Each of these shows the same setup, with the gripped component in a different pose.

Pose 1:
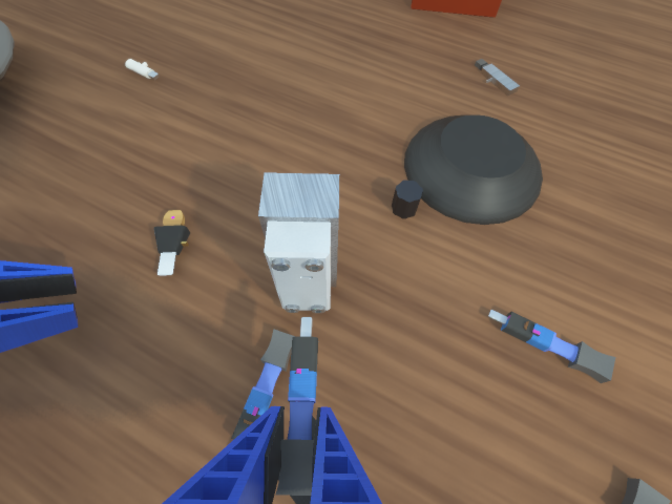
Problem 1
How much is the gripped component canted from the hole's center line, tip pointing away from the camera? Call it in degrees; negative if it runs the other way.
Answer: 0

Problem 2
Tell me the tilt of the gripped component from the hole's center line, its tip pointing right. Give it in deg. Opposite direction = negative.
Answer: 0

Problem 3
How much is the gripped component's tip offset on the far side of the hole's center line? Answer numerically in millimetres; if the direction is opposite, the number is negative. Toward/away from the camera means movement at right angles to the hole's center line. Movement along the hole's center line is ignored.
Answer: -0.8

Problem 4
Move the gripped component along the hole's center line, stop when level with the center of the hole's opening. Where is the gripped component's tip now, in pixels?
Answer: [309, 276]

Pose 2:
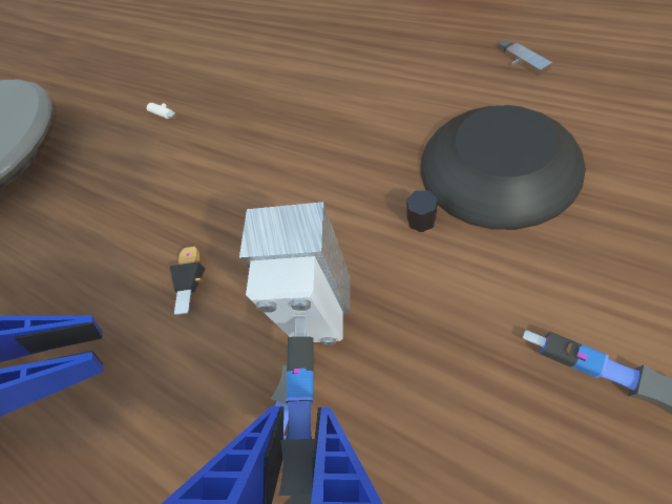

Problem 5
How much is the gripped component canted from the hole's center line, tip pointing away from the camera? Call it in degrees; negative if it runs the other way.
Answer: +1

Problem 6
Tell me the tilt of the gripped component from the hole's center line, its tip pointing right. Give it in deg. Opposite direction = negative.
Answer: -3

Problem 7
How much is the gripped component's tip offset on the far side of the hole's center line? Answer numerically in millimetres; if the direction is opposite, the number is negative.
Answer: +1.6

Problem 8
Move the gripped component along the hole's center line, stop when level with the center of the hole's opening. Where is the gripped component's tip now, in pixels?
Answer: [300, 316]

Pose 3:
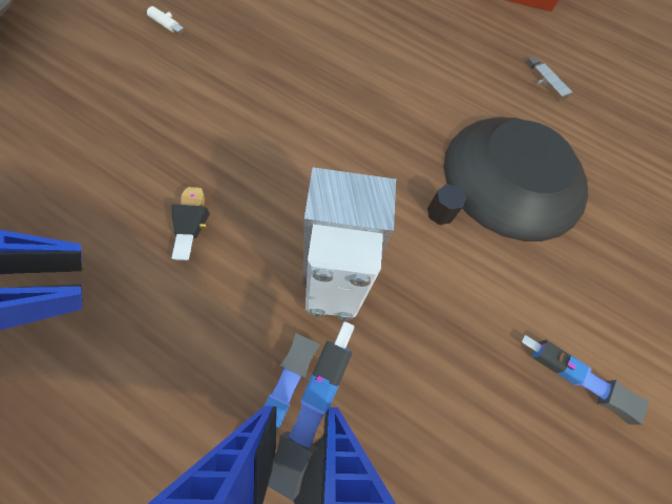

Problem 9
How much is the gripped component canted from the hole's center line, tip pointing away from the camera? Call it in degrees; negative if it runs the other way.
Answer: -13

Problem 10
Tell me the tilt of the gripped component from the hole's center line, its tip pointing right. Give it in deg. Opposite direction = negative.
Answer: +18

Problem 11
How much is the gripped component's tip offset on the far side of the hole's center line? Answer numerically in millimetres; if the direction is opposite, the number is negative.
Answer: -1.1

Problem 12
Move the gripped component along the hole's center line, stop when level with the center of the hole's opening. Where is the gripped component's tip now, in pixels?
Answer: [352, 288]

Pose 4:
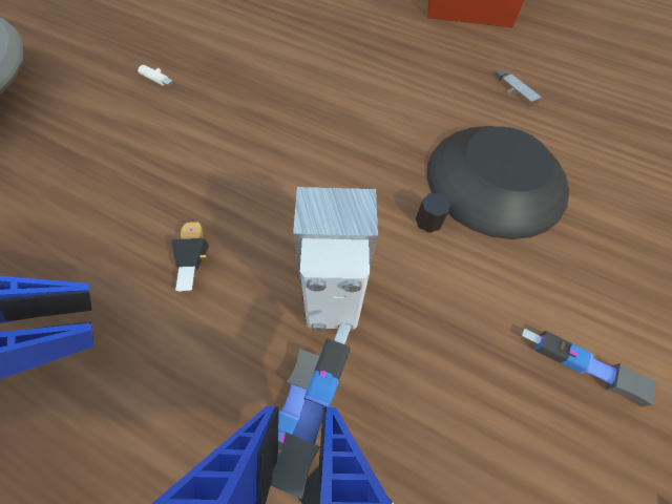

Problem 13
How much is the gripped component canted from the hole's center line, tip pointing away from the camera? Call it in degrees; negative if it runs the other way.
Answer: 0

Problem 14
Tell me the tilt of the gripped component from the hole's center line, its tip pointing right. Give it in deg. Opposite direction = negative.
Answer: +19

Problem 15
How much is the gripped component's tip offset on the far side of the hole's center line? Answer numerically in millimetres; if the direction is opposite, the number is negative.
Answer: +3.3

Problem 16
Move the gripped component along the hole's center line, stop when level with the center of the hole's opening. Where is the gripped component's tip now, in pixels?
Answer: [346, 300]

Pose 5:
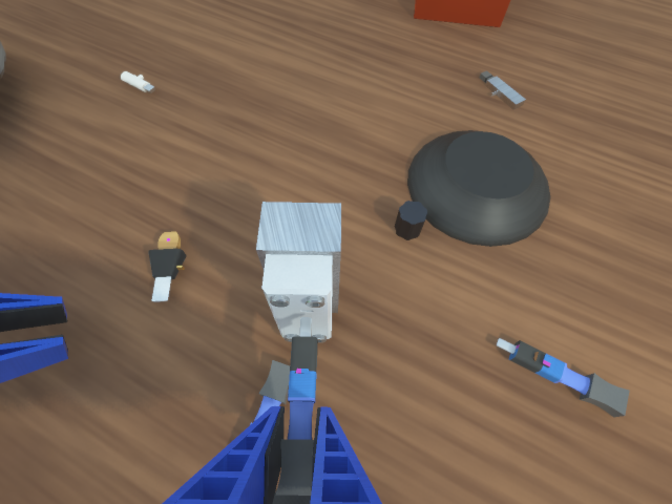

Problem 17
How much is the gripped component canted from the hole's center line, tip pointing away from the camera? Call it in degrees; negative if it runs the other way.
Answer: 0

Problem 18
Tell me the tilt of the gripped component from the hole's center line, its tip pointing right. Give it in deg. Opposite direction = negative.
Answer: 0

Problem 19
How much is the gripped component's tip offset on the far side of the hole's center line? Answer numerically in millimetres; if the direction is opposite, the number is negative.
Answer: 0.0

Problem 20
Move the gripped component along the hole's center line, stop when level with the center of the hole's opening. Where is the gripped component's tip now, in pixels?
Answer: [306, 311]

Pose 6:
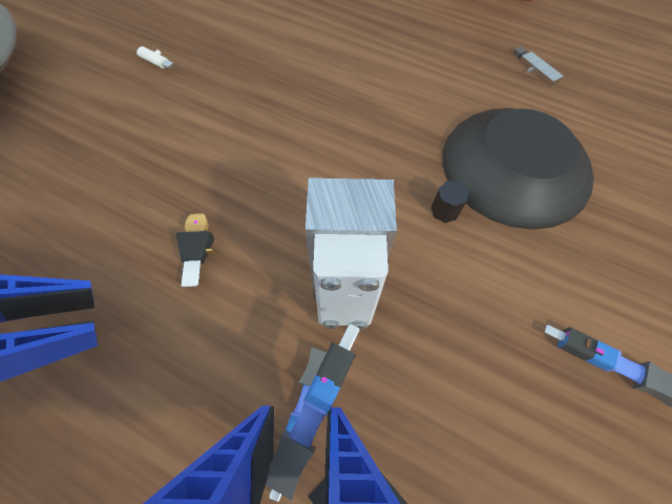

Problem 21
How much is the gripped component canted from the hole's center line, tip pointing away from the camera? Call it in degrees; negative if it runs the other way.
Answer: -12

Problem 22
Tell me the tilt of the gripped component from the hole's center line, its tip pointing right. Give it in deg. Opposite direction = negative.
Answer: +26

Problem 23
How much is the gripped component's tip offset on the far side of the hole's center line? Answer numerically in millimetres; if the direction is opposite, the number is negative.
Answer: +1.9

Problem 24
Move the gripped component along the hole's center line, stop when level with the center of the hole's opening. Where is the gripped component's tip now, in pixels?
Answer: [354, 297]

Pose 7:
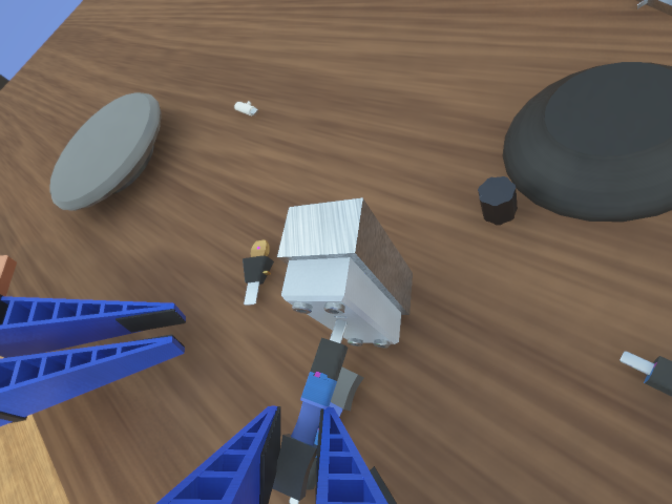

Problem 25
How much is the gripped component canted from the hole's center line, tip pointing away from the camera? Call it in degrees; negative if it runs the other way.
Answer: -5

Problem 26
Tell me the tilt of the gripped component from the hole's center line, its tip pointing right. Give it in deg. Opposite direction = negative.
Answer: +10

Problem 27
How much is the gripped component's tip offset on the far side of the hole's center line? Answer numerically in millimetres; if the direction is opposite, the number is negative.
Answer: +1.5

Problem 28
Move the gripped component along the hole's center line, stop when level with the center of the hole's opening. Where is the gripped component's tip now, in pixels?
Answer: [342, 318]

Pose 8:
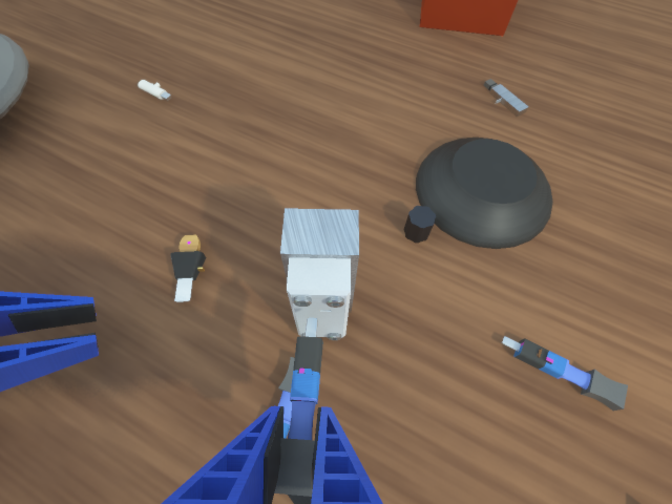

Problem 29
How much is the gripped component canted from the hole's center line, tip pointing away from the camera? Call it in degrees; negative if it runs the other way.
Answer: 0

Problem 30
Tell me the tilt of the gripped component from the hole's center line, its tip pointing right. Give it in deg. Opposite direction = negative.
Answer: +3

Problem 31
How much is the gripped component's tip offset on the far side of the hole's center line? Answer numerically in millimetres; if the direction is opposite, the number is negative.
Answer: -8.6

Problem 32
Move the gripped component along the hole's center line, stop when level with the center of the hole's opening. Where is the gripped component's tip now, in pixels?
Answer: [313, 302]
